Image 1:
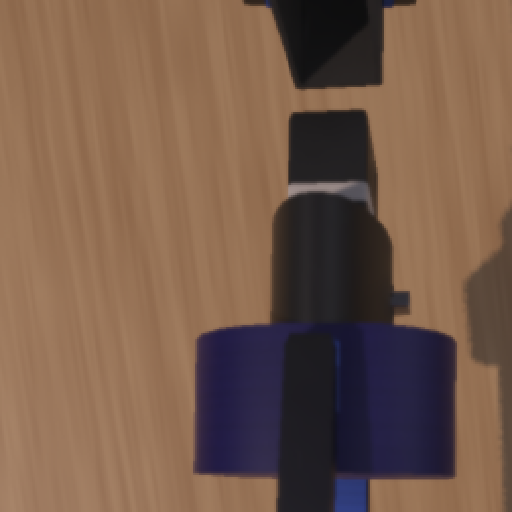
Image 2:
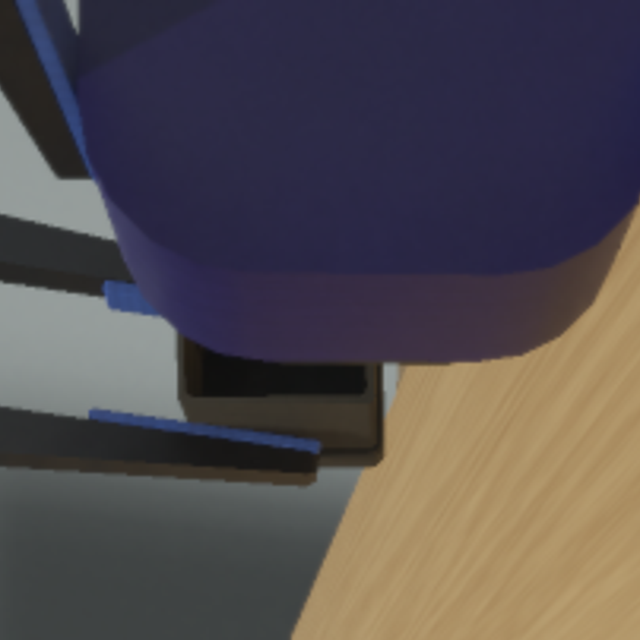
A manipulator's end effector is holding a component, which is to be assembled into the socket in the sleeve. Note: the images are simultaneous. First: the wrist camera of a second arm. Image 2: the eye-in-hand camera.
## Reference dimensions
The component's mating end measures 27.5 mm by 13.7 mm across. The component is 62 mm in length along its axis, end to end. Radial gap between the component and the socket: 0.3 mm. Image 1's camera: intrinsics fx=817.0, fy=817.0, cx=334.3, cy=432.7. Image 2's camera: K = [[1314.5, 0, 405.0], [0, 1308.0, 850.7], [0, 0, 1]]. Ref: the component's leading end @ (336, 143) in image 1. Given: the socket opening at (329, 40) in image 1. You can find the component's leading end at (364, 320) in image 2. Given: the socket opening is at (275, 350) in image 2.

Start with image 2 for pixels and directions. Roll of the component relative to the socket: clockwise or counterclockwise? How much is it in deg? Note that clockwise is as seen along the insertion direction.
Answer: 0°

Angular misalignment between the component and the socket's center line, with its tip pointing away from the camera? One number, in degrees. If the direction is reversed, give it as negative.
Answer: 0

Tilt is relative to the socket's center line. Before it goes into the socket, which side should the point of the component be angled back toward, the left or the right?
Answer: It should be angled back toward the right.

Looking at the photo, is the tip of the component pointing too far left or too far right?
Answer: It's pointing too far left.

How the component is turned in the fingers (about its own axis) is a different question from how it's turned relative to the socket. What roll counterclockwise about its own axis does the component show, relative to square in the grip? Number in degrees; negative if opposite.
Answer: 0

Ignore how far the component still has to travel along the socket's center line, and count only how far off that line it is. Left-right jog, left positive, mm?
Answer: 14 mm

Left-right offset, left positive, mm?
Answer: -14 mm

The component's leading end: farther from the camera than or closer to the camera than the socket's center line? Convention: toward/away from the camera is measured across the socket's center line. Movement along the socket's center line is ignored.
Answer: closer

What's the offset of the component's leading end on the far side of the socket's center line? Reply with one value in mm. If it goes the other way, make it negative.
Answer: -2
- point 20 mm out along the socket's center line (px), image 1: (328, 153)
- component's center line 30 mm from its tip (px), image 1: (335, 302)
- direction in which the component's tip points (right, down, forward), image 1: [0.01, -1.00, 0.07]
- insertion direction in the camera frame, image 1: [0.01, -0.99, 0.10]
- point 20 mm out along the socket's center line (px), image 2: (263, 293)
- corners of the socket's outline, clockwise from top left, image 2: (184, 305), (366, 305), (366, 396), (184, 396)
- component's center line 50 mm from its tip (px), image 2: (371, 125)
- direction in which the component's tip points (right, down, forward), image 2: [-0.05, 0.02, 1.00]
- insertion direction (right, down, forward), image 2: [-0.01, 0.02, 1.00]
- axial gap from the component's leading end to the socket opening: 12 mm
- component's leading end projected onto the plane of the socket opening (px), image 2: (366, 352)
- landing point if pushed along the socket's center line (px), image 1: (337, 83)
